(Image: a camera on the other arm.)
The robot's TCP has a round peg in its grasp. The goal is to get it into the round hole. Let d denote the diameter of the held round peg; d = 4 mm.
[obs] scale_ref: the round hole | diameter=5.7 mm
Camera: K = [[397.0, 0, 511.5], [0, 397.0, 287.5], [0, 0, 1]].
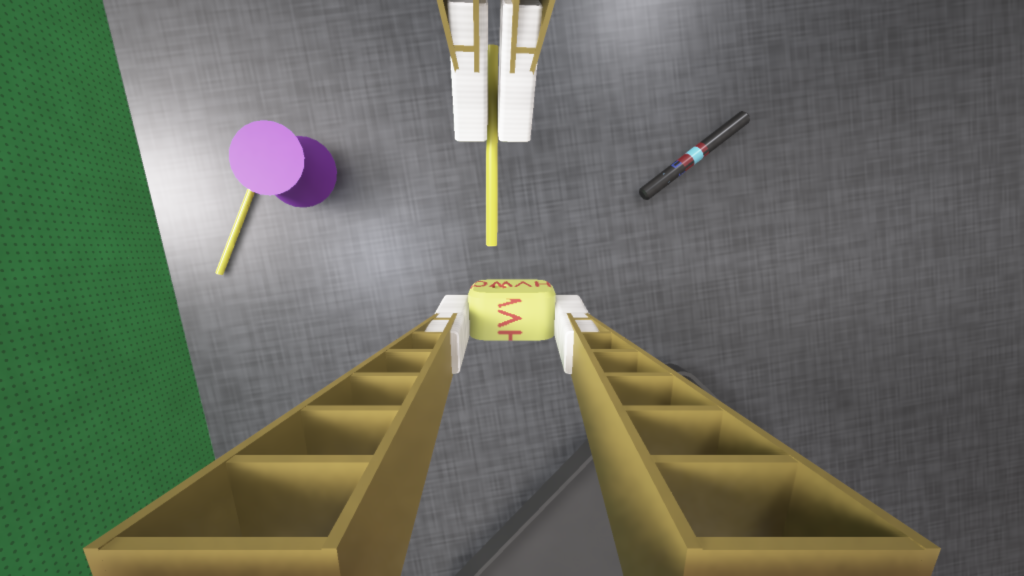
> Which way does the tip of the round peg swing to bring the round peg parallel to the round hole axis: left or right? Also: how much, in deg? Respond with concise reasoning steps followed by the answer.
Tip at [491, 244]
50 mm back along its center line: [492, 102]
If it were straight, that would be at [490, 103]
The difference has a component of 2.1 px right
At about 2.88 px/mm, that's 2.1 / 2.88 = 0.7 mm
Its back end leans asin(0.7 / 50) = 1° that way, so its tip points left
Final answer: 1° right
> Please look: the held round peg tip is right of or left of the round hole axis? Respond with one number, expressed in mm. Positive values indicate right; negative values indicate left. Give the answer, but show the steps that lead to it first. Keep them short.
Tip at [491, 244], round hole at [499, 286]
Gap along the axis ≈ 14.4 mm
Pushed straight in, it lands at [492, 281]
Its miss has a component of 7.1 px left
Scale that way ≈ 2.61 px/mm
Offset = 7.1 / 2.61 = 2.7 mm
Final answer: -2.7
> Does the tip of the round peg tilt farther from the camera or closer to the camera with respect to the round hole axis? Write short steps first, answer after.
If it were straight, the round peg would be seen about 82° from end-on
It's seen about 78° from end-on
Its back end leans 82 - 78 = 4° closer to the camera, so its tip points farther from the camera
Final answer: farther
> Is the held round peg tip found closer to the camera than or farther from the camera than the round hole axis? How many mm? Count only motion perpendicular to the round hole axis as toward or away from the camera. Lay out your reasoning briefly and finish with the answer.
Tip at [491, 244], round hole at [499, 286]
Gap along the axis ≈ 14.4 mm
Pushed straight in, it lands at [492, 281]
Its miss has a component of 5.0 px farther from the camera
Scale that way ≈ 0.63 px/mm
Offset = 5.0 / 0.63 = 7.9 mm
Final answer: 7.9 mm farther
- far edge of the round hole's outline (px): [499, 284]
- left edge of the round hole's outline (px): [491, 286]
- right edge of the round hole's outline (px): [507, 286]
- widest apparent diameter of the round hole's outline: 15 px
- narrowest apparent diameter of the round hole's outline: 4 px
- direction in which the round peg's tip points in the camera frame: [-0.02, 0.95, 0.32]
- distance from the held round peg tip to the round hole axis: 8.4 mm
